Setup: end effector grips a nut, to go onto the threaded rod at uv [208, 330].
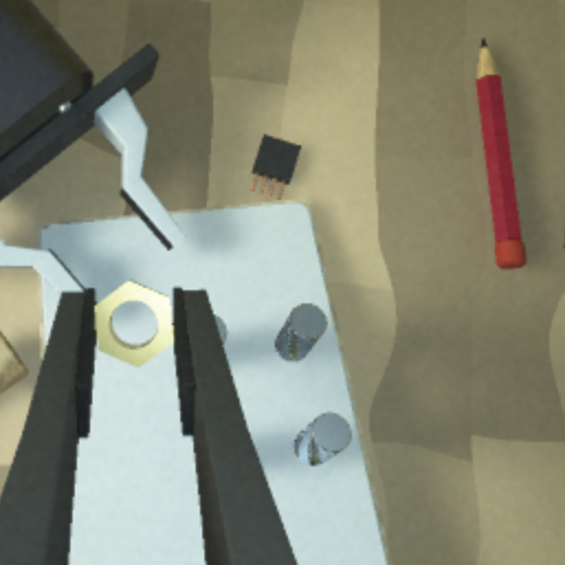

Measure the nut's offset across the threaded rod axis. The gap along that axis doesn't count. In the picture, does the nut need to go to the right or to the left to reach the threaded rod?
It needs to go to the right.
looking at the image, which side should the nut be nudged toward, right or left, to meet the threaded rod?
right
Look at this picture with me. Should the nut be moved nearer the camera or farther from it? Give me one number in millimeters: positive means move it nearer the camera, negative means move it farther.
-10 mm
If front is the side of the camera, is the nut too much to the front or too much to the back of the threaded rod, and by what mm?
Too much to the front, 10 mm.
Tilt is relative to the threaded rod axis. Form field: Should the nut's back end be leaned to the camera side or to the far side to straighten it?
The back end should be leaned 24° to the far side.
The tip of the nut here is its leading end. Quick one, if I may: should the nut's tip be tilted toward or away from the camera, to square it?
Toward
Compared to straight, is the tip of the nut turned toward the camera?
No
